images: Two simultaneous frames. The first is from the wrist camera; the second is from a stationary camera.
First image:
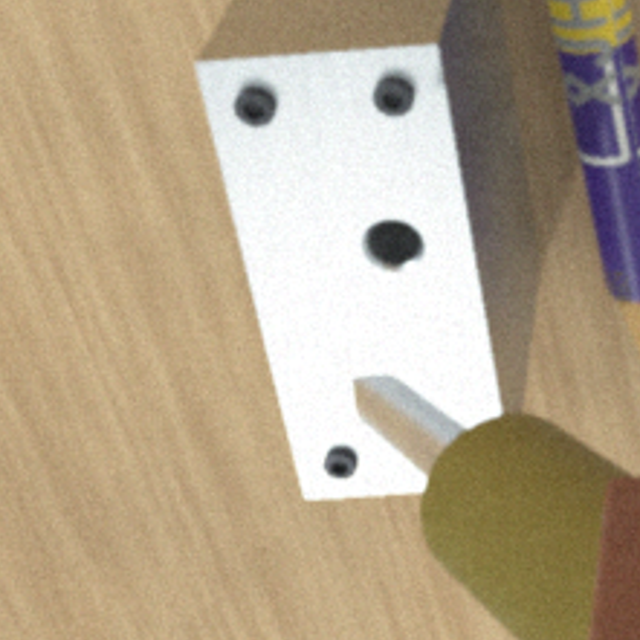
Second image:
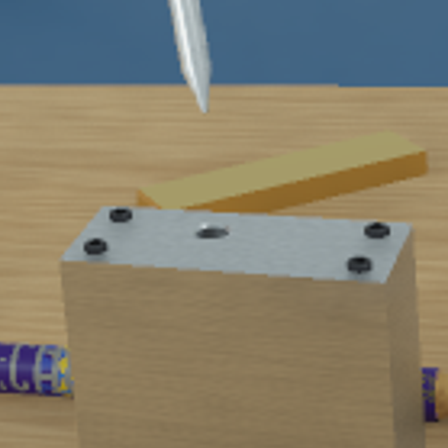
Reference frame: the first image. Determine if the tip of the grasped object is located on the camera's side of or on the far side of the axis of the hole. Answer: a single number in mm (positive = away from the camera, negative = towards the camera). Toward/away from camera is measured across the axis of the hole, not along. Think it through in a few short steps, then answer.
The first image: tip at (354, 379), hole at (393, 246)
The second image: tip at (204, 113), hole at (211, 231)
Let g be the gap along the axis, d the offset away from the first image's camera, and s the offset to the right in the first image
s ≈ -0.1 mm
In the first image it looks 14.1 mm out along the axis: 0.55 g + 0.84 d = 14.1
In the second image it looks 21.8 mm out along the axis: 0.92 g - 0.26 d + 0.3 s = 21.8
Solving: g = 24.0 mm, d = 1.1 mm
So: +1.1
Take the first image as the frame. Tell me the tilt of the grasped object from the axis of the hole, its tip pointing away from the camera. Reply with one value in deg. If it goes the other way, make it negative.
+28
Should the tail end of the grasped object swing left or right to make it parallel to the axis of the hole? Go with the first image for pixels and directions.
left
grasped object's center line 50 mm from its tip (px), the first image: (561, 544)
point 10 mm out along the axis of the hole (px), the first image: (379, 294)
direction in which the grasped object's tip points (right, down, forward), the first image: [-0.50, -0.15, 0.85]
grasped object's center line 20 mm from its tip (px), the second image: (186, 12)
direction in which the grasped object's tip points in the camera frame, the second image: [0.12, 0.94, -0.33]
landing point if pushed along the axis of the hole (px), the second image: (215, 232)
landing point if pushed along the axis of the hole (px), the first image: (390, 252)
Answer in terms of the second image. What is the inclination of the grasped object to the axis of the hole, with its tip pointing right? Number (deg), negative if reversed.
+5
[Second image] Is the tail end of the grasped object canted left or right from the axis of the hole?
left
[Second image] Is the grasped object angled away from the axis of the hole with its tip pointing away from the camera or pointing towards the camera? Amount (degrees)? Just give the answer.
towards, 34°
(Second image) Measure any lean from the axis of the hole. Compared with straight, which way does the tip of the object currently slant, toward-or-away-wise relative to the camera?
Toward the camera
